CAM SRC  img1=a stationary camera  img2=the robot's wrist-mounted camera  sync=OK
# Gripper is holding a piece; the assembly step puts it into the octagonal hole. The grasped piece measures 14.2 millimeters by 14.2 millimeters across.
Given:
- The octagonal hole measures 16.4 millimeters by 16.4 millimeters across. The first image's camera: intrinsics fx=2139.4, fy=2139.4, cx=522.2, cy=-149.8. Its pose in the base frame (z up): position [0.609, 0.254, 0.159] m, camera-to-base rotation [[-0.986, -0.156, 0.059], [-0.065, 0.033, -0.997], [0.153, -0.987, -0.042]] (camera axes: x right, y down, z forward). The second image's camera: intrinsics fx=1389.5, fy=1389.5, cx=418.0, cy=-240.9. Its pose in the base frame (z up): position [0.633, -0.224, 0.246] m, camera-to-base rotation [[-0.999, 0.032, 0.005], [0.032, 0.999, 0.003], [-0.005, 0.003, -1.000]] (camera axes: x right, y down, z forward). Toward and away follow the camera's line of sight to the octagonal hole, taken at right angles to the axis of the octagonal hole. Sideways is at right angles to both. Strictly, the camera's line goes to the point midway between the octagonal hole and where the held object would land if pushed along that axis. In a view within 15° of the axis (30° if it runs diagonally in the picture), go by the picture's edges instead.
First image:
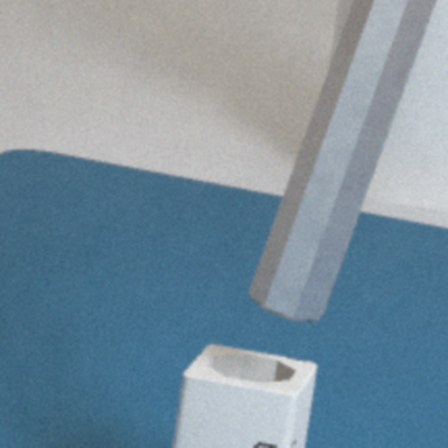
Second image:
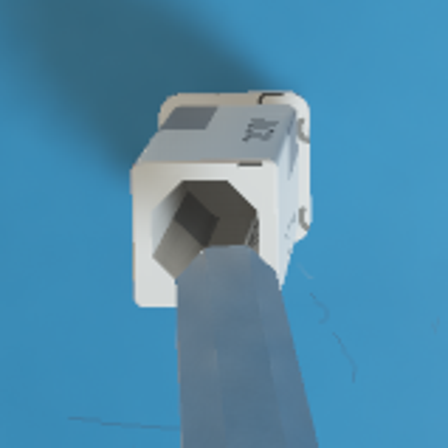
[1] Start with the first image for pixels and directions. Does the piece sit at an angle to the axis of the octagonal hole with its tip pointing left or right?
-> left

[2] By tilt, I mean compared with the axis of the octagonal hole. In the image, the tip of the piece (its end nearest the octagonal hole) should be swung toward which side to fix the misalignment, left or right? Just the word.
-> right

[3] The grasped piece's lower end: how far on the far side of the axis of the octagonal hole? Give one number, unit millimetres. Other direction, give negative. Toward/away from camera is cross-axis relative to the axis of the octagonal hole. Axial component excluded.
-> -4.6

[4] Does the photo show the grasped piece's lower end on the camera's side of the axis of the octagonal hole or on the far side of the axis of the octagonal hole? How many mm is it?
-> 4.6 mm to the camera's side

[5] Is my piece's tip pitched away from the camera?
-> Yes.

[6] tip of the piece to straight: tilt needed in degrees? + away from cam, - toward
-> -2.0°

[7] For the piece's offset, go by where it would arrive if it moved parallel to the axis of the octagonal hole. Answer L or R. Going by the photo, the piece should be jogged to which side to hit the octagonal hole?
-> L

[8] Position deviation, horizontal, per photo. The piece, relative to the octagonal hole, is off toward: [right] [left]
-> Right
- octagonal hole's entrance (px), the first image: [251, 368]
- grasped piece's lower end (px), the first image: [284, 307]
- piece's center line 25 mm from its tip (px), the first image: [328, 185]
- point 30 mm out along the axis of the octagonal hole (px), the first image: [274, 215]
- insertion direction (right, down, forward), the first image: [-0.15, 0.99, 0.04]
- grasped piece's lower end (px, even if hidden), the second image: [226, 294]
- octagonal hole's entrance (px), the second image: [205, 233]
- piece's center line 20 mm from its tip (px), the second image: [234, 353]
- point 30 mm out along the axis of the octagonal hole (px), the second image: [168, 312]
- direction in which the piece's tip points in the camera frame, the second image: [-0.19, 0.00, 0.98]
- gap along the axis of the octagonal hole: 13.9 mm
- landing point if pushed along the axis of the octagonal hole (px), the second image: [239, 258]
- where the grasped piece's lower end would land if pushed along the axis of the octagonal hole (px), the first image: [273, 378]
